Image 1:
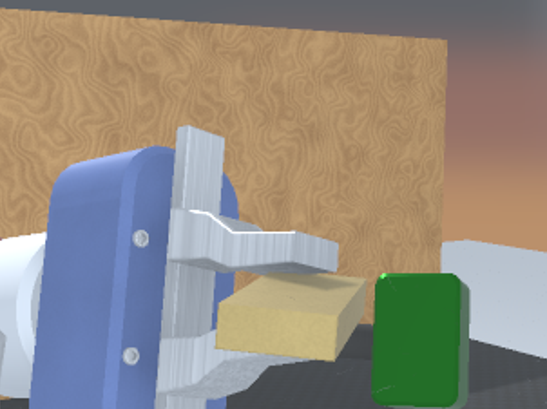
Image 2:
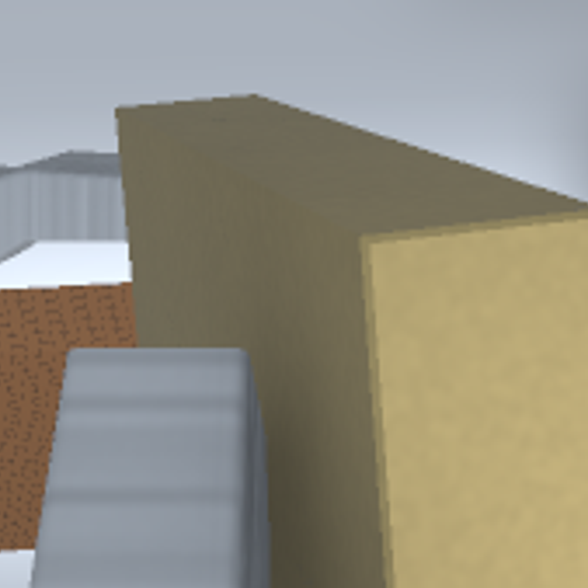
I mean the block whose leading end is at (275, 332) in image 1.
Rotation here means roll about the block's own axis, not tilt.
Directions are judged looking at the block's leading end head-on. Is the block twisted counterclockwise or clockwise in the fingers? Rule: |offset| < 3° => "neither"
clockwise
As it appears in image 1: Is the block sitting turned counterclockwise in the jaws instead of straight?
no
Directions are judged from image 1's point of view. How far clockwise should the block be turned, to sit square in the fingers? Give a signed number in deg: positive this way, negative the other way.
-4
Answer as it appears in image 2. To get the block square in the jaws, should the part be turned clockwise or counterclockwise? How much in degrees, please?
clockwise, 4°
